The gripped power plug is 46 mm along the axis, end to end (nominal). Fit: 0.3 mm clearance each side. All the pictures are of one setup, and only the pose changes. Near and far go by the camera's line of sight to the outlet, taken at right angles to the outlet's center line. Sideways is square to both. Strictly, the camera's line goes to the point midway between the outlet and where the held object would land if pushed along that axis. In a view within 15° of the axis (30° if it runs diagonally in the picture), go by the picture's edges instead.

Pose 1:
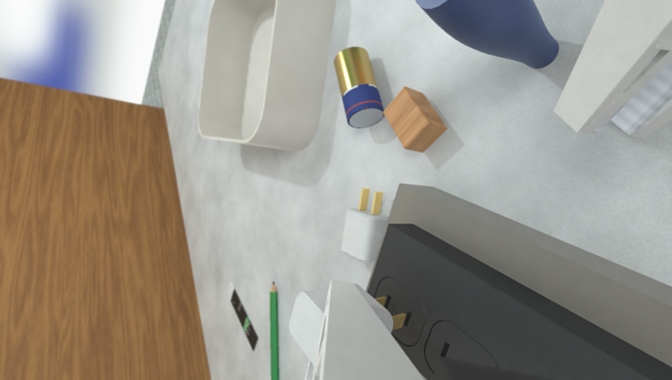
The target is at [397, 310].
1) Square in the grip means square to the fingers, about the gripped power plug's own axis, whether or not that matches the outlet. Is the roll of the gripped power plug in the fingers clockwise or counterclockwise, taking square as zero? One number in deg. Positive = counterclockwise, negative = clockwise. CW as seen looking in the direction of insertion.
0
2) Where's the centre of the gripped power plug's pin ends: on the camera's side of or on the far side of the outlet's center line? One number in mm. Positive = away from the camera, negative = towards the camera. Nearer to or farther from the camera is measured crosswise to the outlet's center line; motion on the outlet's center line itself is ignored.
0
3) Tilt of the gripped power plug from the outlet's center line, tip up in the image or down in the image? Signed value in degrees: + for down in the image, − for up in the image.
0

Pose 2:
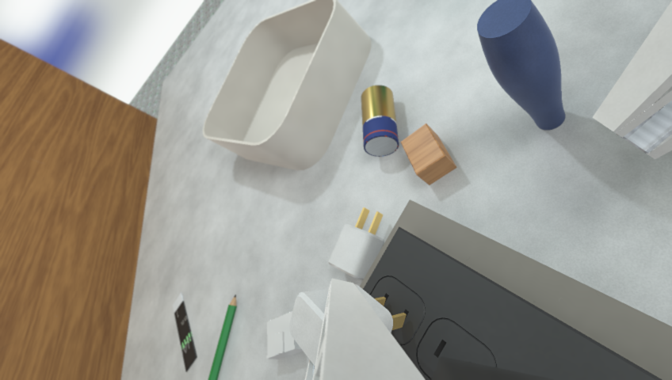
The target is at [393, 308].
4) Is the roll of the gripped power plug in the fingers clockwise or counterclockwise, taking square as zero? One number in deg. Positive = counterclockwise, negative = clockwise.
2
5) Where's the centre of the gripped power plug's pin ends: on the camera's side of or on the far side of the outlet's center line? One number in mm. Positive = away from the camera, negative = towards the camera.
-1
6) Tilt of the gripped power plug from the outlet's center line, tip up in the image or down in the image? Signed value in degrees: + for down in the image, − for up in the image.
-18

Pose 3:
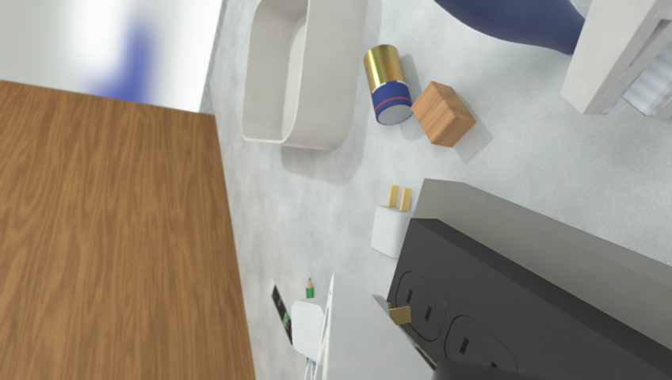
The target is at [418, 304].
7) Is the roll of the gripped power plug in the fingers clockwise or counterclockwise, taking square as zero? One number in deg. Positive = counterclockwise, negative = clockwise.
29
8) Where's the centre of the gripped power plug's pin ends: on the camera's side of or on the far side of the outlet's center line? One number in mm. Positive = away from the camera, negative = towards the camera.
1
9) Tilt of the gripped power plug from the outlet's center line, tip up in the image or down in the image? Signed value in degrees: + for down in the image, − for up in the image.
-2

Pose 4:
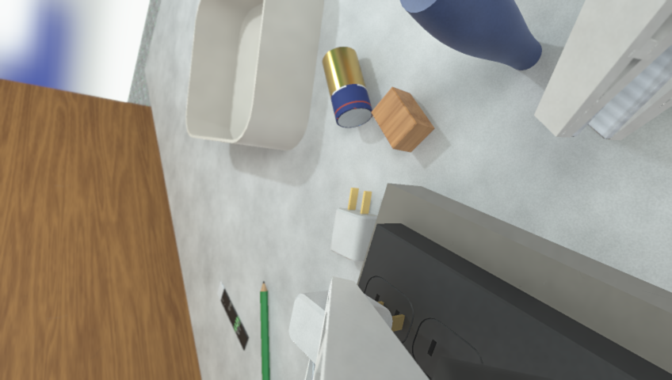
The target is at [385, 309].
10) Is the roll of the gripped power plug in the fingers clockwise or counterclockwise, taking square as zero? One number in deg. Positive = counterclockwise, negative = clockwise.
8
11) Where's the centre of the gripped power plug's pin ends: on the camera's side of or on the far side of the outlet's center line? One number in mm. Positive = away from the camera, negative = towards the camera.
-3
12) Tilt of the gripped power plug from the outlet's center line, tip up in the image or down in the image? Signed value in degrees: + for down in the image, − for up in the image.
3

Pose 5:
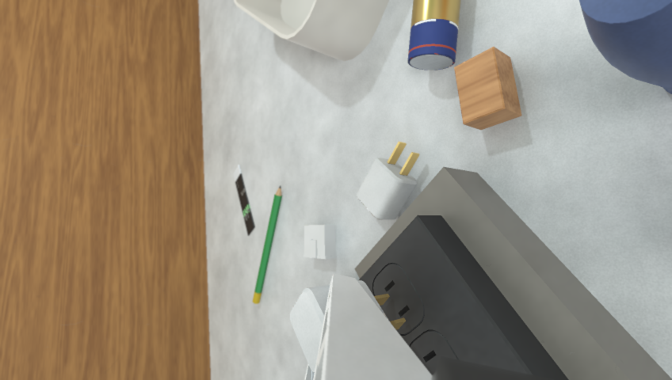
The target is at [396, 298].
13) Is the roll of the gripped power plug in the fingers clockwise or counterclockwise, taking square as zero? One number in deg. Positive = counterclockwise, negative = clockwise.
-20
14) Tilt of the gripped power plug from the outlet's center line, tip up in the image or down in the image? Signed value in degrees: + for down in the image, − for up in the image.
0

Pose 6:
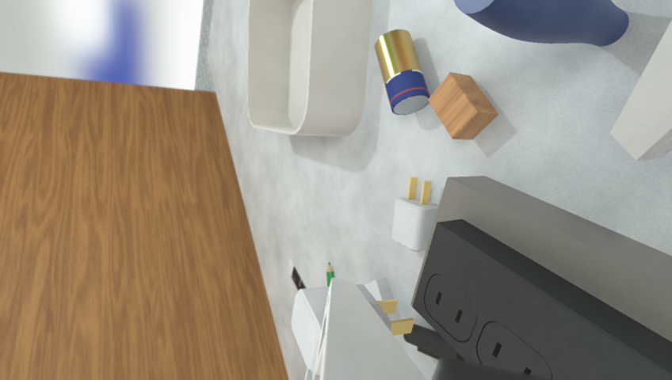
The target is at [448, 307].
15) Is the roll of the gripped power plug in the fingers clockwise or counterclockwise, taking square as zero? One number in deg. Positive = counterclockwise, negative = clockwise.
-1
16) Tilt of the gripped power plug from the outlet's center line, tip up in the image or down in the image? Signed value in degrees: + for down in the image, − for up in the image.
7

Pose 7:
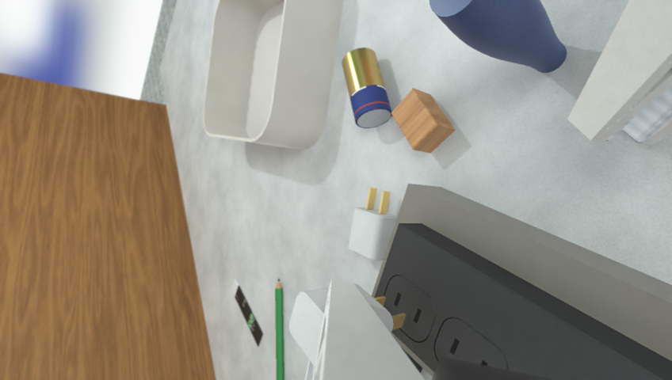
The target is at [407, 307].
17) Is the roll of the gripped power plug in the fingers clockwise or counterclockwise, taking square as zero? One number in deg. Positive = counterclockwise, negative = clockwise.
-1
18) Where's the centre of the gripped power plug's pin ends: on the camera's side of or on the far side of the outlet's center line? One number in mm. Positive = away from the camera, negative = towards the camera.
0
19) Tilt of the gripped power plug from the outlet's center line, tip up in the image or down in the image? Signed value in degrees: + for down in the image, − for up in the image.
0

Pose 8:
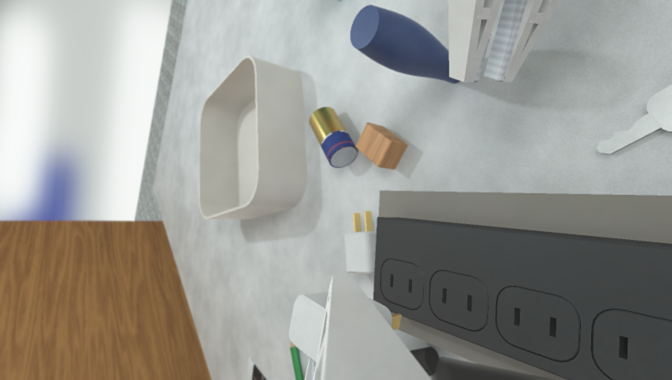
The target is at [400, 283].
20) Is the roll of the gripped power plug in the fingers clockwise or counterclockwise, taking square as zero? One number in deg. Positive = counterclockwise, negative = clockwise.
11
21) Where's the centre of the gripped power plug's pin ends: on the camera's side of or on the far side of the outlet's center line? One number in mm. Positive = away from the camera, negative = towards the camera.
-9
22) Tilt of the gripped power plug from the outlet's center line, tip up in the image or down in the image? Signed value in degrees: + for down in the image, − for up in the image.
1
